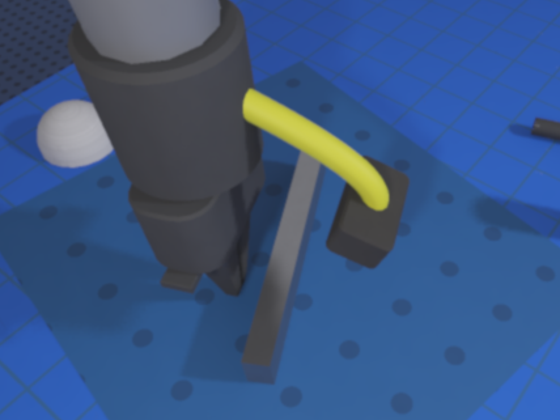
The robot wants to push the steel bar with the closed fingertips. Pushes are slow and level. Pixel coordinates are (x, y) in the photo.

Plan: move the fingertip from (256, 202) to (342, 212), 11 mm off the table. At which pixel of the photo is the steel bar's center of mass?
(290, 251)

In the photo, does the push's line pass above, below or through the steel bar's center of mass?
Above it

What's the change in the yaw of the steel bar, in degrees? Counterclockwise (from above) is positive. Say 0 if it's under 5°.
-27
